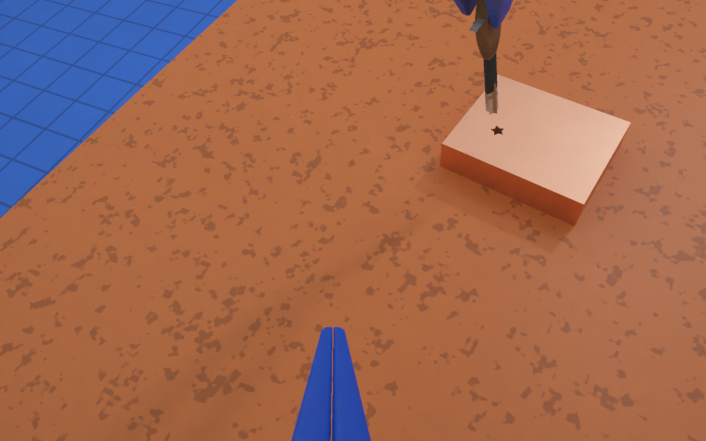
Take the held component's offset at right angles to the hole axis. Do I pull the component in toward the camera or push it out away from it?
Push it out away from the camera, 8.3 mm.

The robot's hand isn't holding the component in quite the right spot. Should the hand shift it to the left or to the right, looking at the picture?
It should shift it to the right.

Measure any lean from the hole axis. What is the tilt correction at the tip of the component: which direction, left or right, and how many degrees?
Left, 10°

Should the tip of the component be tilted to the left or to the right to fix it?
The tip should be tilted to the left.

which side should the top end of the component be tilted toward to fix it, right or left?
right
